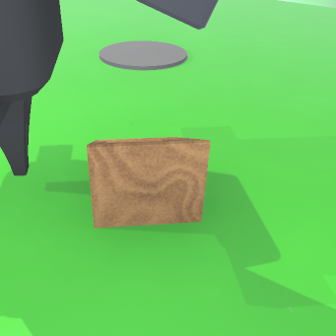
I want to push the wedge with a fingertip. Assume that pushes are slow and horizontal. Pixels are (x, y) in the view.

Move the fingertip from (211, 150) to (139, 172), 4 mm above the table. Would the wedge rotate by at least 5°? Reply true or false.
true

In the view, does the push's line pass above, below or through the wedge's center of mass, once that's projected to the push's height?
Above it

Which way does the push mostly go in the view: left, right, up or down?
left
